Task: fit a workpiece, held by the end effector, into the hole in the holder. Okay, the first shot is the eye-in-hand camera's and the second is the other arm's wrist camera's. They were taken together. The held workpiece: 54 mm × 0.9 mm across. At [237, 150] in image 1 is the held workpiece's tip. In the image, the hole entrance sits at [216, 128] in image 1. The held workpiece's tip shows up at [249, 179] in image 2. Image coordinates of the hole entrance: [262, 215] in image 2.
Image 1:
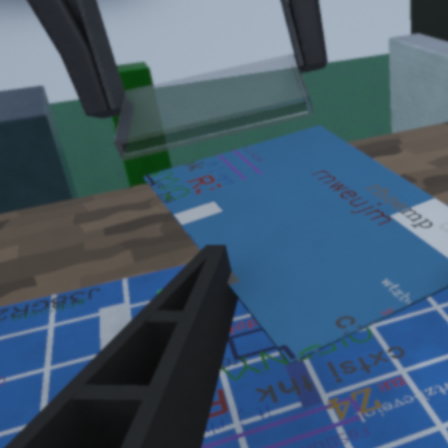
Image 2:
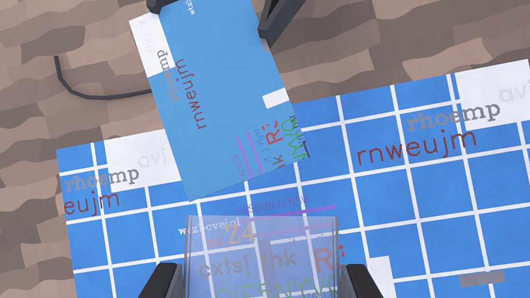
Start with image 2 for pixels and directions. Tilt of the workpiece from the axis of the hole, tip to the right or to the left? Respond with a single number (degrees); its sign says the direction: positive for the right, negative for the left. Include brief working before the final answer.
Tip at [249, 179]
50 mm back along its center line: [210, 70]
If it were straight, that would be at [251, 65]
The difference has a component of 40.7 px to the left
At about 2.31 px/mm, that's 40.7 / 2.31 = 17.6 mm
Its back end leans asin(17.6 / 50) = 21° that way, so its tip points to the right
Answer: 21
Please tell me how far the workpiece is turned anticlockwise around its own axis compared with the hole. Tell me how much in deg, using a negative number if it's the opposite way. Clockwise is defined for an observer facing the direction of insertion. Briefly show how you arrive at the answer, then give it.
Across its tip, its midline runs from [192, 201] to [308, 157]
Matched to the hole, that would run from [190, 201] to [307, 158]
So it's rolled about 7° clockwise
Answer: -7
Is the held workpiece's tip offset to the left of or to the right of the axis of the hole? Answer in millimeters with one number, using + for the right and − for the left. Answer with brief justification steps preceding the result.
Tip at [249, 179], hole at [262, 215]
Gap along the axis ≈ 14.7 mm
Pushed straight in, it lands at [249, 215]
Its miss has a component of 13.1 px to the left
Scale that way ≈ 2.49 px/mm
Offset = 13.1 / 2.49 = 5.3 mm
Answer: -5.3
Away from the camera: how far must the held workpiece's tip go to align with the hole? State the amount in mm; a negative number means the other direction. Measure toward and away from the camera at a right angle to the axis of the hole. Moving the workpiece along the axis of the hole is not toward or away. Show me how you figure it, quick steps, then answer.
Image 2: tip at [249, 179], hole at [262, 215]
Image 1: tip at [237, 150], hole at [216, 128]
Let g be the gap along the axis, d the offset away from image 2's camera, and s the offset to the right in image 2
s ≈ -5.3 mm
In image 2 it looks 14.7 mm out along the axis: 1.0 g = 14.7
In image 1 it looks 6.4 mm out along the axis: 0.43 g + 0.87 d + 0.22 s = 6.4
Solving: g = 14.7 mm, d = 1.4 mm
Answer: -1.4
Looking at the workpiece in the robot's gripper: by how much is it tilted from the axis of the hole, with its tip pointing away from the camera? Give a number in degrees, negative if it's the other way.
1
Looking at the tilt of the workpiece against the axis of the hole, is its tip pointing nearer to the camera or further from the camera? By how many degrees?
further, 1°
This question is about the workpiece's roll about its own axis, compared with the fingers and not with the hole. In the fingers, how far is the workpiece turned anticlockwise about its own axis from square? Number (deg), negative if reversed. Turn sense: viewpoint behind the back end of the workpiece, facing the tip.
2
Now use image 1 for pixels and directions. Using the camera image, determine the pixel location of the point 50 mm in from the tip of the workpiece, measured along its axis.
[323, 223]
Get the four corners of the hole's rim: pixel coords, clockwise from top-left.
[121, 145], [305, 102], [307, 111], [125, 154]
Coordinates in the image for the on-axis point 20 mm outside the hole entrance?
[219, 159]
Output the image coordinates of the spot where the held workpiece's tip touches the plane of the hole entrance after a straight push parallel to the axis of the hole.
[235, 127]
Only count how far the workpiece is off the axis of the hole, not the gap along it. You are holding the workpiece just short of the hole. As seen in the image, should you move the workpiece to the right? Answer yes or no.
No
